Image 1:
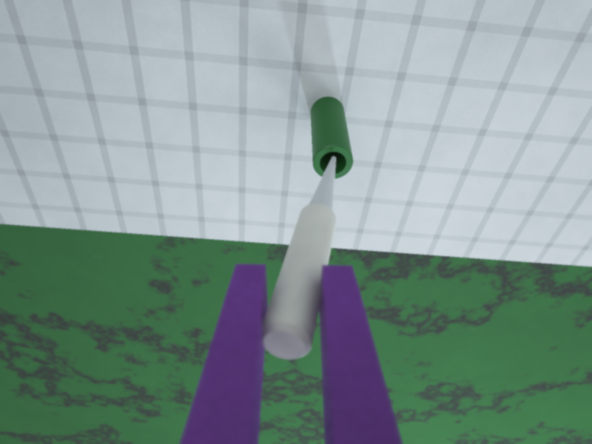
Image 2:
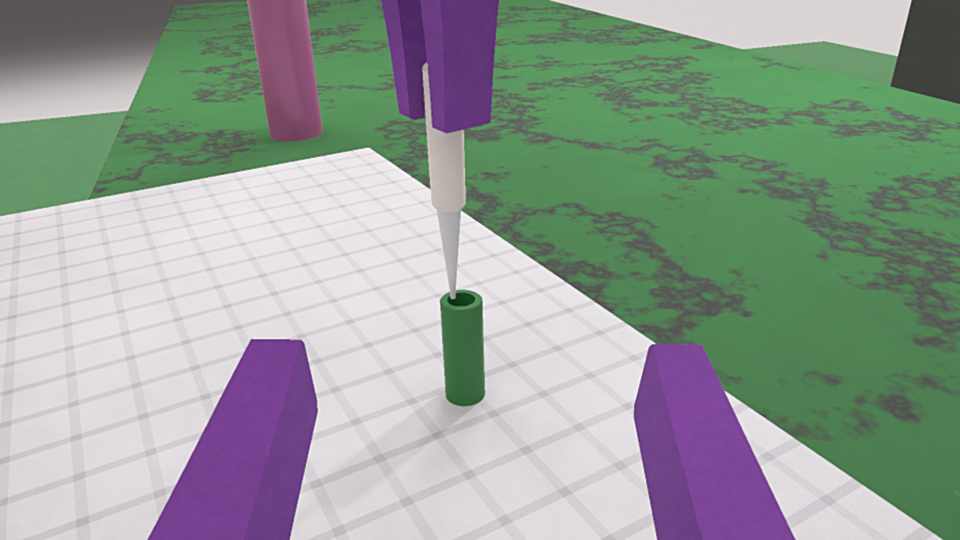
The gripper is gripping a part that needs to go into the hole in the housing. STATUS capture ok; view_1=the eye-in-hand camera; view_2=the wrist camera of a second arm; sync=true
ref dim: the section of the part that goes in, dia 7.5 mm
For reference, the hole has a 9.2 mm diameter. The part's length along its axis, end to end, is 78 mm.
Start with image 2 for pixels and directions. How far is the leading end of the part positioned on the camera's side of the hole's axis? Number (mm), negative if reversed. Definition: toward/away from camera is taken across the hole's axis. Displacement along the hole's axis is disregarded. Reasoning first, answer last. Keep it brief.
Image 2: tip at (453,297), hole at (461,299)
Image 1: tip at (333,158), hole at (332,163)
Let g be the gap along the axis, d the offset away from image 2's camera, and s the offset to the right in image 2
s ≈ -2.6 mm
In image 2 it looks 0.7 mm out along the axis: 0.87 g + 0.5 d = 0.7
In image 1 it looks 0.4 mm across the axis (right is positive): 0.76 d - 0.65 s = 0.4
Solving: g = 1.8 mm, d = -1.7 mm
Final answer: 1.7
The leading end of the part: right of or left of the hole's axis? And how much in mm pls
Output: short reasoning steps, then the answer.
Tip at (453,297), hole at (461,299)
Gap along the axis ≈ 1.8 mm
Pushed straight in, it lands at (453,302)
Its miss has a component of 7.9 px left
Scale that way ≈ 3.09 px/mm
Offset = 7.9 / 3.09 = 2.6 mm
Final answer: 2.6 mm left
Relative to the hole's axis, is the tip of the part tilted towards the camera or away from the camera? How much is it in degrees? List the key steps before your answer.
If it were straight, the part would be seen about 60° from end-on
It's seen about 48° from end-on
Its back end leans 60 - 48 = 12° towards the camera, so its tip points away from the camera
Final answer: 12 degrees away
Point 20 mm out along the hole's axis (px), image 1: (336,198)
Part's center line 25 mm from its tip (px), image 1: (323,196)
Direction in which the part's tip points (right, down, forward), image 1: [0.19, -0.56, 0.81]
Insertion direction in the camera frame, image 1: [0.01, -0.66, 0.75]
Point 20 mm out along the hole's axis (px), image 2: (458,243)
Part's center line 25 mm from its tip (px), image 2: (450,235)
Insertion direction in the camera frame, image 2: [0.03, 0.89, 0.46]
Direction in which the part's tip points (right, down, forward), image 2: [0.01, 0.77, 0.64]
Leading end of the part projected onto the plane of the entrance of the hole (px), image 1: (333,155)
